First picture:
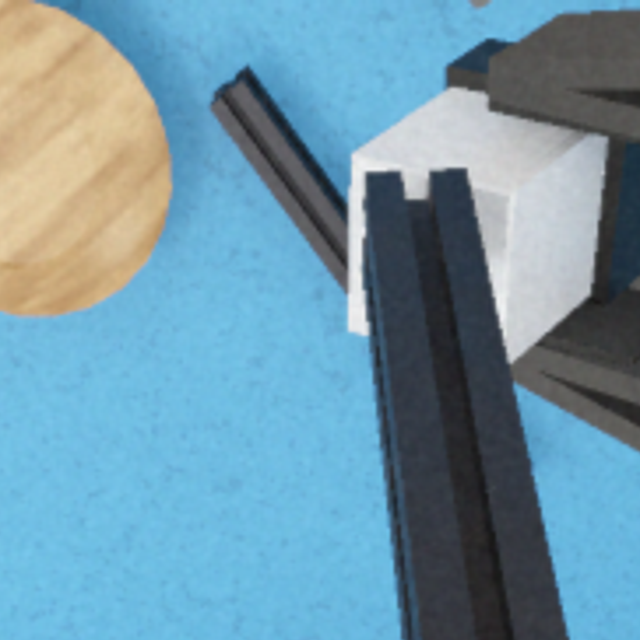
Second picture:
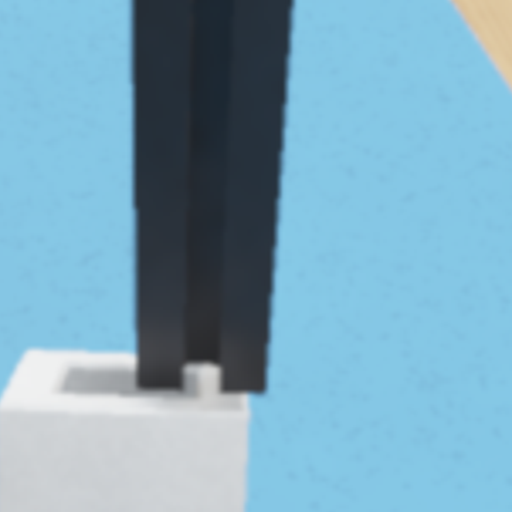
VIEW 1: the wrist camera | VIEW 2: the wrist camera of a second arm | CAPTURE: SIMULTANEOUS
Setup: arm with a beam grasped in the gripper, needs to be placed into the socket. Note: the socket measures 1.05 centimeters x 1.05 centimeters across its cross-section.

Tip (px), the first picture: (412, 221)
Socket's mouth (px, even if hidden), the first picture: (425, 266)
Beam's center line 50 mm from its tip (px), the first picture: (454, 480)
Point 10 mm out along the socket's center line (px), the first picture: (375, 304)
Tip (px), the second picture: (203, 345)
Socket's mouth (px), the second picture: (129, 379)
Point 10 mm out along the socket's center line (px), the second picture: (132, 253)
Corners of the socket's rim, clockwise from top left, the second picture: (68, 362), (198, 366), (195, 398), (56, 392)
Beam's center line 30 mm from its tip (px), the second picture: (213, 27)
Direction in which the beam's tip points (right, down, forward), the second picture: [-0.04, 0.63, 0.78]
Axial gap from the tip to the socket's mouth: 3 mm
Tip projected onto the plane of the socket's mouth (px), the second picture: (202, 382)
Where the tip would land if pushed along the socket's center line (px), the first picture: (427, 210)
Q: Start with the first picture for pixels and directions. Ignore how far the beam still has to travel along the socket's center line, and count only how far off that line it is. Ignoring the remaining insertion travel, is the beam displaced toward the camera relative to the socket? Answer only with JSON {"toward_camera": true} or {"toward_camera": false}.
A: {"toward_camera": true}
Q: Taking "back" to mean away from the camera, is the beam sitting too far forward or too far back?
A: too far forward
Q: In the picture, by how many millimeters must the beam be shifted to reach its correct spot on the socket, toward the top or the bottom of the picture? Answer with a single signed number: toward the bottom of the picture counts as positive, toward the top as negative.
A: +4 mm
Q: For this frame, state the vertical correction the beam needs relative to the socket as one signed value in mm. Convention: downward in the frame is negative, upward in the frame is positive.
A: -4 mm
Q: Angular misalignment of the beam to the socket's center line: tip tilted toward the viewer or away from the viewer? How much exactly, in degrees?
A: Away, 26.5 deg
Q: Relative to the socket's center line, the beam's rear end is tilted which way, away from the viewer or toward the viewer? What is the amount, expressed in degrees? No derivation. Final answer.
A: Toward, 26.5 deg
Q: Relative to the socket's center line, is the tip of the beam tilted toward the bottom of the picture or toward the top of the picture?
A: Up
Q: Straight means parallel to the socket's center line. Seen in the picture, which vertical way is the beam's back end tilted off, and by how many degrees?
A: Down, 21.8°
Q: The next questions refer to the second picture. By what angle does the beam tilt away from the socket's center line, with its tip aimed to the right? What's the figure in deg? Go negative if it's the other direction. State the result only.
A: 0.9
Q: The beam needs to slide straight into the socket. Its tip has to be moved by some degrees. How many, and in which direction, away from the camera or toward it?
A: 33.8 degrees, toward the camera.
